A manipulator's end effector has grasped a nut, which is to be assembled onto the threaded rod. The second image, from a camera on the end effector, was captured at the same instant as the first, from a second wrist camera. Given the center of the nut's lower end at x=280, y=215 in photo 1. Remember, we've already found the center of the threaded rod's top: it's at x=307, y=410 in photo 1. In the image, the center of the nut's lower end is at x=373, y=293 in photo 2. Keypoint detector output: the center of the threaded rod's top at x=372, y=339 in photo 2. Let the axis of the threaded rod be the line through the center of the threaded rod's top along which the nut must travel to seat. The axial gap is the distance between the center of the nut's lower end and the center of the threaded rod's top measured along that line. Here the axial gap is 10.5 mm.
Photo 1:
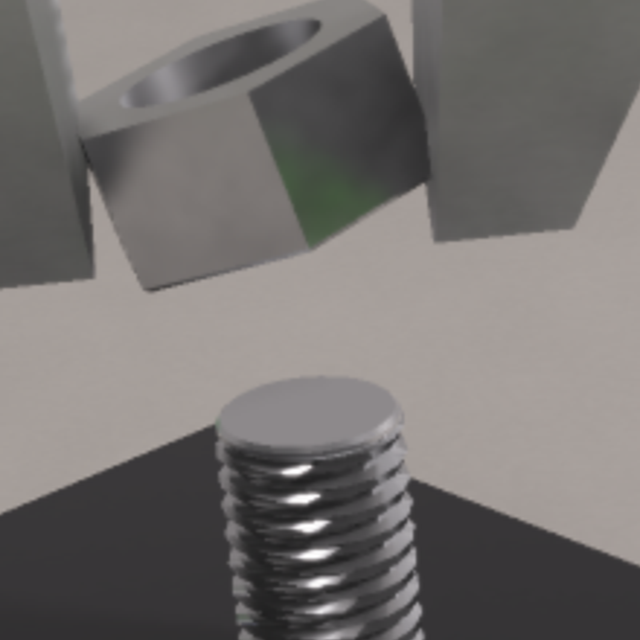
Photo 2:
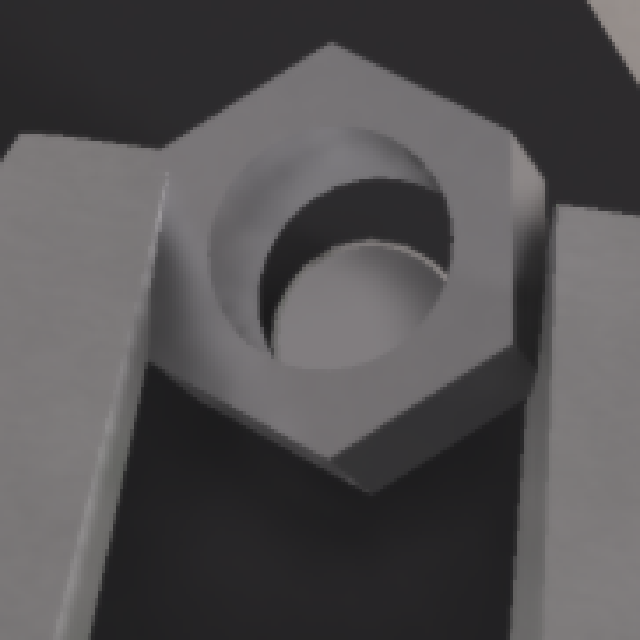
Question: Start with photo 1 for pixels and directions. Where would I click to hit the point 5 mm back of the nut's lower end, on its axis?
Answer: x=245, y=125
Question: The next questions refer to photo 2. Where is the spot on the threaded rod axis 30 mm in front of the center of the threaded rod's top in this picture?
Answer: x=390, y=254
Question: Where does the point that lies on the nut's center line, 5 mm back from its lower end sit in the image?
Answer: x=348, y=266
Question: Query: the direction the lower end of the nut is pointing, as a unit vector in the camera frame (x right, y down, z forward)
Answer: [0.22, 0.32, 0.92]
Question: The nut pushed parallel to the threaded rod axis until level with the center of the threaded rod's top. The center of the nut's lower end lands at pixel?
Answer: x=368, y=321
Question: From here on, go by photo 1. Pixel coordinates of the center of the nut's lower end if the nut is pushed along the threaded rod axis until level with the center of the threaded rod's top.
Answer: x=300, y=404
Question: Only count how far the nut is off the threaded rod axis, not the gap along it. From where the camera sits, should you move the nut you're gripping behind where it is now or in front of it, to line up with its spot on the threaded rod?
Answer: In front
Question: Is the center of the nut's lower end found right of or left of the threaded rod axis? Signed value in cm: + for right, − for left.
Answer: -0.03
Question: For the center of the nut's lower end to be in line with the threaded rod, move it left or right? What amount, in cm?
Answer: right, 0.03 cm
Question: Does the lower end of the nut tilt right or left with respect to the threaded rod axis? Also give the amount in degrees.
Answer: right, 15°
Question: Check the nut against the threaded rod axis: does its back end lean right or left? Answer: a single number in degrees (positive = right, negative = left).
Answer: -15
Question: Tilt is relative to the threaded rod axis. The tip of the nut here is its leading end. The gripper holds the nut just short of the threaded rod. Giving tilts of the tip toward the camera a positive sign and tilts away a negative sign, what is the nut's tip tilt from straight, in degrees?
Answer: +5°
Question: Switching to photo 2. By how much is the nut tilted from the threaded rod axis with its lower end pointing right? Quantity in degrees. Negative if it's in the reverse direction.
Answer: 14
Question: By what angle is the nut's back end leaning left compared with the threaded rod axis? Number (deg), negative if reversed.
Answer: 14
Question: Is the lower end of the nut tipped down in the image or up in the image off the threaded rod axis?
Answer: down
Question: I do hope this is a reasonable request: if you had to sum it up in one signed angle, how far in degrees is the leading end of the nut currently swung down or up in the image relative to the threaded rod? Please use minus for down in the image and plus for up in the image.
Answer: -7°
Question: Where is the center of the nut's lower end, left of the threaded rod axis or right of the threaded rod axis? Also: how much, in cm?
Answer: left, 0.02 cm
